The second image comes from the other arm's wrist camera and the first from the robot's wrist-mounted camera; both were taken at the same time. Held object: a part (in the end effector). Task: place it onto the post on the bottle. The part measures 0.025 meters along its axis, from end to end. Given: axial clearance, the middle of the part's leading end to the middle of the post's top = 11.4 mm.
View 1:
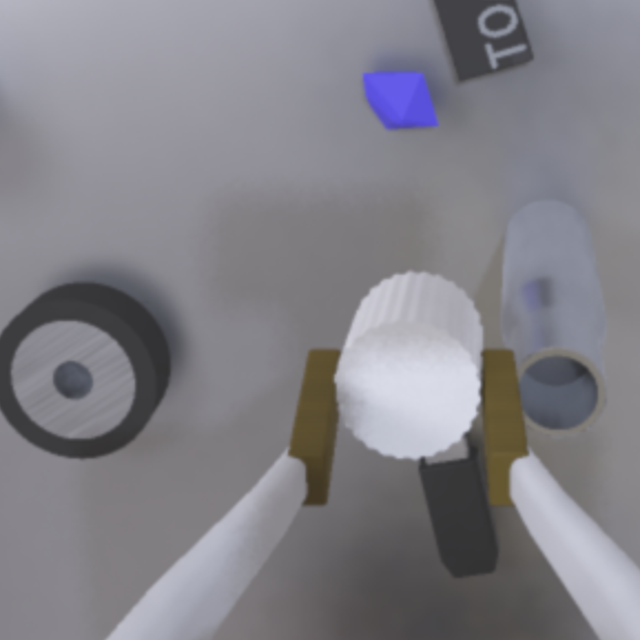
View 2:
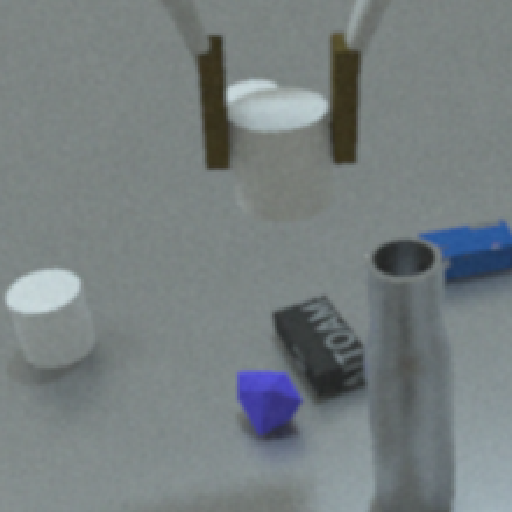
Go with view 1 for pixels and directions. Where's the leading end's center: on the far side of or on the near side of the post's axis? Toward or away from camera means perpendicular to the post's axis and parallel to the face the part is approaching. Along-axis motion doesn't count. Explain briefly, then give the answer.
View 1: leading end at (417, 334), post at (557, 393)
View 2: leading end at (286, 197), post at (403, 258)
Let g be the gap along the axis, d the offset away from view 1's camera, and s the offset to the right in view 1
s ≈ -27.8 mm
In view 1 it looks -11.5 mm out along the axis: 0.46 g + 0.88 d + 0.12 s = -11.5
In view 2 it looks 16.8 mm out along the axis: 0.8 g - 0.59 d + 0.05 s = 16.8
Solving: g = 11.5 mm, d = -15.3 mm
Final answer: Near side
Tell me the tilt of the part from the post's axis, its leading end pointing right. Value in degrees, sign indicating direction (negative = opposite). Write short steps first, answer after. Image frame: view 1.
Leading end at (417, 334)
20 mm back along its center line: (409, 378)
If it were straight, that would be at (407, 383)
The difference has a component of 1.9 px right
At about 5.84 px/mm, that's 1.9 / 5.84 = 0.3 mm
Its back end leans asin(0.3 / 20) = 1° that way, so its leading end points left
Final answer: -1
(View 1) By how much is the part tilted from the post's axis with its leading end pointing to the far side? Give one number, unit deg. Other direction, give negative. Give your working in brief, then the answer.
If it were straight, the part would be seen about 25° from end-on
It's seen about 22° from end-on
Its back end leans 25 - 22 = 3° to the near side, so its leading end points to the far side
Final answer: 3
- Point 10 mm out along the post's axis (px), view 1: (559, 418)
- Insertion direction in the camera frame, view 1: [0.08, -0.18, 0.98]
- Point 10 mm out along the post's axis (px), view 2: (402, 225)
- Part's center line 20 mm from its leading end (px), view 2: (278, 126)
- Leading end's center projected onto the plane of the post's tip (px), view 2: (291, 234)
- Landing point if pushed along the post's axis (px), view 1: (423, 309)
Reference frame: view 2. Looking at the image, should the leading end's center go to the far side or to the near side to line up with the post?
Near side
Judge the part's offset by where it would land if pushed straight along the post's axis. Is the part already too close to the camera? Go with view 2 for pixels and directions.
No
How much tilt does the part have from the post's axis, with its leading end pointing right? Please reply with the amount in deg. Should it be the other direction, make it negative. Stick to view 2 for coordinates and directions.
-1
